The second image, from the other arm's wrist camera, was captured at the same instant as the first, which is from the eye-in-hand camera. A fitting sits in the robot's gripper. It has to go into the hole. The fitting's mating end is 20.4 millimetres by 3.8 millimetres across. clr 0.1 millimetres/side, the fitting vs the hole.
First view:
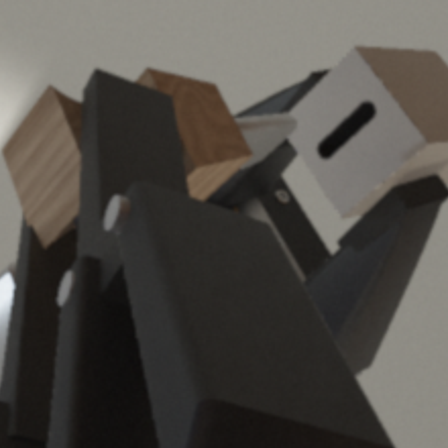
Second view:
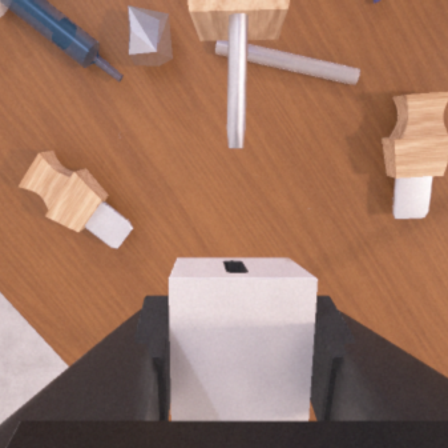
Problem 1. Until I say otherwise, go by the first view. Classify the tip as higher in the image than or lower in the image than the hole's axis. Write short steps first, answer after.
Tip at (274, 139), hole at (345, 130)
Gap along the axis ≈ 26.6 mm
Pushed straight in, it lands at (339, 135)
Its miss has a component of 4.1 px down in the image
Scale that way ≈ 3.92 px/mm
Offset = 4.1 / 3.92 = 1.0 mm
Answer: lower
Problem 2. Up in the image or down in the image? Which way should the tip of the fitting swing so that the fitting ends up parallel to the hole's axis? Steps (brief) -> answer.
Tip at (274, 139)
50 mm back along its center line: (105, 161)
If it were straight, that would be at (115, 150)
The difference has a component of 11.0 px down in the image
At about 5.12 px/mm, that's 11.0 / 5.12 = 2.1 mm
Its back end leans asin(2.1 / 50) = 2° that way, so its tip points up in the image
Answer: down
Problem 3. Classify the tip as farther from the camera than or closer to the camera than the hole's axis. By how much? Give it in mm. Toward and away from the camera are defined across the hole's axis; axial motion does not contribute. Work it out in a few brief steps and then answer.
The first view: tip at (274, 139), hole at (345, 130)
The second view: tip at (236, 148), hole at (234, 266)
Let g be the gap along the axis, d the offset away from the first view's camera, and s the offset downward in the first view
s ≈ 1.0 mm
In the first view it looks 16.4 mm out along the axis: 0.55 g + 0.83 d = 16.4
In the second view it looks 26.0 mm out along the axis: 0.99 g - 0.13 d - 0.07 s = 26.0
Solving: g = 26.6 mm, d = 2.1 mm
Answer: farther, 2.1 mm
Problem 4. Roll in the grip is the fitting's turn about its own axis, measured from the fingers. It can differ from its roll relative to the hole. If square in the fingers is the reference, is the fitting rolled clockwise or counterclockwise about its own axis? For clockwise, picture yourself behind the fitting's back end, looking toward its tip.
clockwise
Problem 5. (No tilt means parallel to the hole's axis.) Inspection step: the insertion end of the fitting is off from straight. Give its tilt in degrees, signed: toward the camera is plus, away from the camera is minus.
4°
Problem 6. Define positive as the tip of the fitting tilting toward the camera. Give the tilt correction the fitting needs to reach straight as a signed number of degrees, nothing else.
-4
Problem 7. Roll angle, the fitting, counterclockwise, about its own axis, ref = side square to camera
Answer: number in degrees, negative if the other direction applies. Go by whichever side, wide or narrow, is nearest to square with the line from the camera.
26
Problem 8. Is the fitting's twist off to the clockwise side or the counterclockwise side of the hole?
clockwise
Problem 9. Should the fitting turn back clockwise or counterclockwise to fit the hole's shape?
counterclockwise
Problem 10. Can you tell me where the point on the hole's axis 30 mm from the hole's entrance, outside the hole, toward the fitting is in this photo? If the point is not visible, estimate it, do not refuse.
(272, 135)
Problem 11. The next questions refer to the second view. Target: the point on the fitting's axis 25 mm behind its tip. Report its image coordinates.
(238, 17)
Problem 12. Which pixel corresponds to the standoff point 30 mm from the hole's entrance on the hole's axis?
(237, 133)
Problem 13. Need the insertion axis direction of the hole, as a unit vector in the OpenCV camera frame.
[0.00, 0.97, 0.26]
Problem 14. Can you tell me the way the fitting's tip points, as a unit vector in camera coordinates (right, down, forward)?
[0.00, 0.94, 0.33]
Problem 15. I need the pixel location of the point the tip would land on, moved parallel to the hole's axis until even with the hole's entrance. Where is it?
(234, 267)
